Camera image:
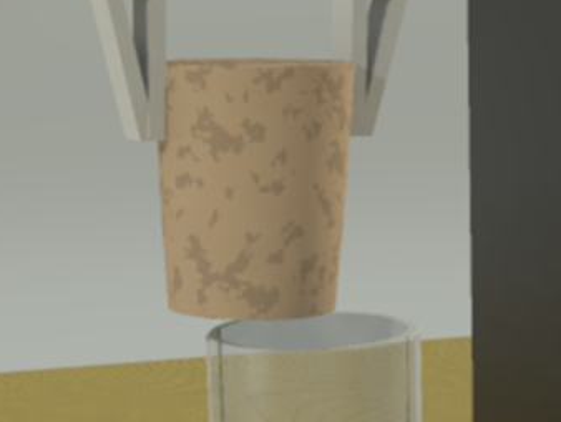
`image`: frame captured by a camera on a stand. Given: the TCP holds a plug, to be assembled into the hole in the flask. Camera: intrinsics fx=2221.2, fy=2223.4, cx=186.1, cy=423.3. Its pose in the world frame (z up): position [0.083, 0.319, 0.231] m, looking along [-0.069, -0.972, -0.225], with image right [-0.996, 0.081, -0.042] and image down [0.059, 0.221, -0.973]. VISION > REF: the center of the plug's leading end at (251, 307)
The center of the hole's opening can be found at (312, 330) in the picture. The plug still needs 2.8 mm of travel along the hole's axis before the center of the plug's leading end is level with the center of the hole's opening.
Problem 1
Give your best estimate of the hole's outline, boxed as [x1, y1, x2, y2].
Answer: [218, 312, 407, 348]
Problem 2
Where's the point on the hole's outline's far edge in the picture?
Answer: (310, 313)
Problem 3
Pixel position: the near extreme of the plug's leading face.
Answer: (251, 320)
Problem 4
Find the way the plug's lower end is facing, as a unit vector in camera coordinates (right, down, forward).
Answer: [0.00, 0.98, 0.20]
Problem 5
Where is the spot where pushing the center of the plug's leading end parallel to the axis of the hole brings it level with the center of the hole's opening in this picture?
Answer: (252, 325)
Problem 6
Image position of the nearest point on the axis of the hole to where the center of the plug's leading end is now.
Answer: (311, 311)
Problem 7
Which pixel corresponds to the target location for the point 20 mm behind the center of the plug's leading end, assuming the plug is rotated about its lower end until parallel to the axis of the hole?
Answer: (247, 178)
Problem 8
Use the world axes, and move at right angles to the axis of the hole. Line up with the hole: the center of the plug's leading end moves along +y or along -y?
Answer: +y
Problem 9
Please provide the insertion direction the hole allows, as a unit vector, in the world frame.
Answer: [0.00, 0.00, -1.00]
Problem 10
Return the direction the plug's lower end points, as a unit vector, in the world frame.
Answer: [0.05, 0.02, -1.00]
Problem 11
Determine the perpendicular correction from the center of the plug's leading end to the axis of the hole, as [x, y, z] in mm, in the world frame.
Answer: [-8.5, 6.4, 0.0]
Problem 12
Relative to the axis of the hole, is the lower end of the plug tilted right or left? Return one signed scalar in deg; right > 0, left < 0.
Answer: -3
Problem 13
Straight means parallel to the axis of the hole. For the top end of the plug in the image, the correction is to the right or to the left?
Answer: left
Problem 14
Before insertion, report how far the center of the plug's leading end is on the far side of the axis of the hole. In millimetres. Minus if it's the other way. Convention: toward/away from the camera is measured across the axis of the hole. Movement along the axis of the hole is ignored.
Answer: 5.4
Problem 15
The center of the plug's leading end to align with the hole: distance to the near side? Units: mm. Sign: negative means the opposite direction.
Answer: 5.4
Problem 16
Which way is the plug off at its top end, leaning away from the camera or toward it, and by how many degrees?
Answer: Away from the camera, 2°
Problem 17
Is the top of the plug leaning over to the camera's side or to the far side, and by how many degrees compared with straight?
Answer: To the far side, 2 degrees.
